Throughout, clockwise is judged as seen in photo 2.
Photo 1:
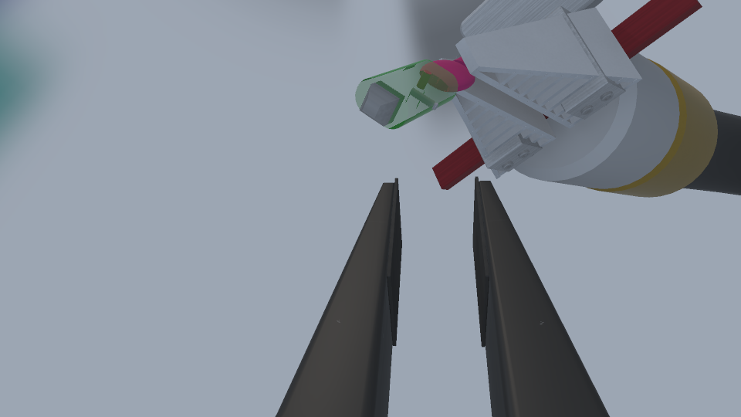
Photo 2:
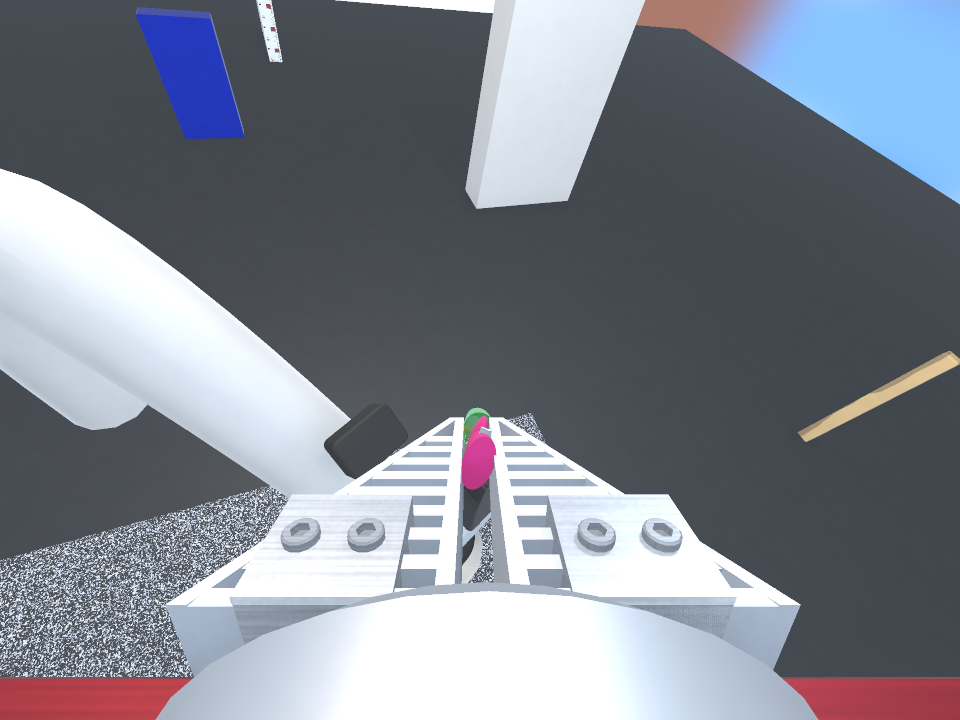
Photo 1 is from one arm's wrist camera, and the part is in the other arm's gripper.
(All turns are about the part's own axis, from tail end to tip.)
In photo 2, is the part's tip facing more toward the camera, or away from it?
away

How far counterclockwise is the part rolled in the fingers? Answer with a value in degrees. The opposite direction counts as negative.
-21
